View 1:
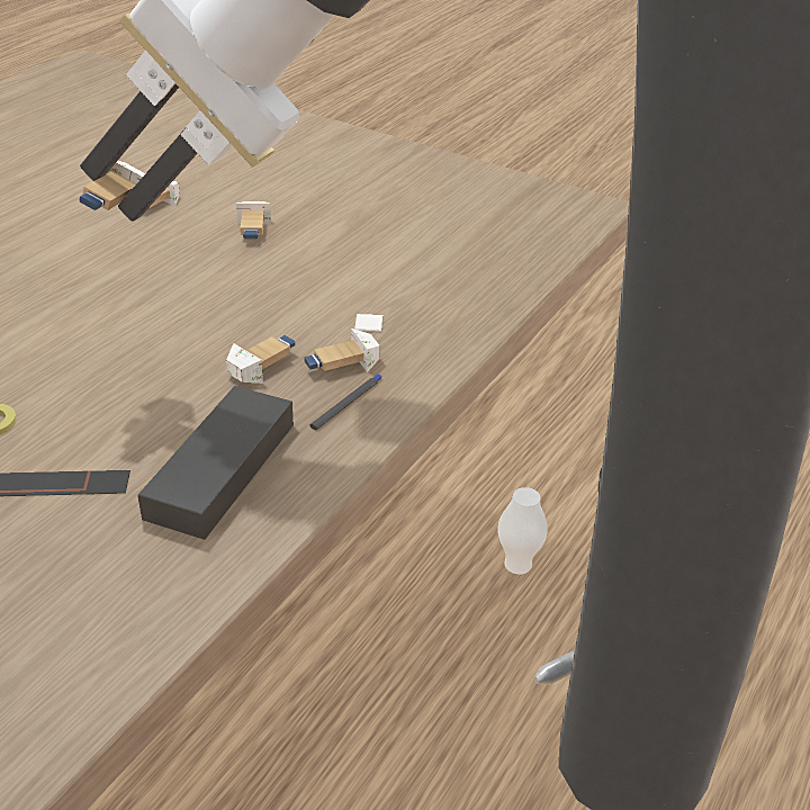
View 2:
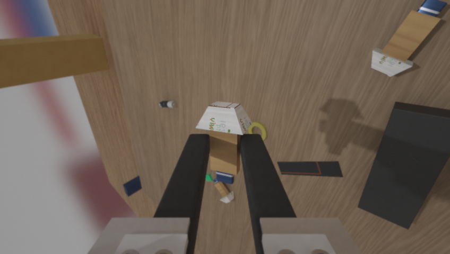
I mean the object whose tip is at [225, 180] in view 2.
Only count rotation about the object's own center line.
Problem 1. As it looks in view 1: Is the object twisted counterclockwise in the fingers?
yes
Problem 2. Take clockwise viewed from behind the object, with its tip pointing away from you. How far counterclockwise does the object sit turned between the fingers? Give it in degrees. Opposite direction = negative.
-22
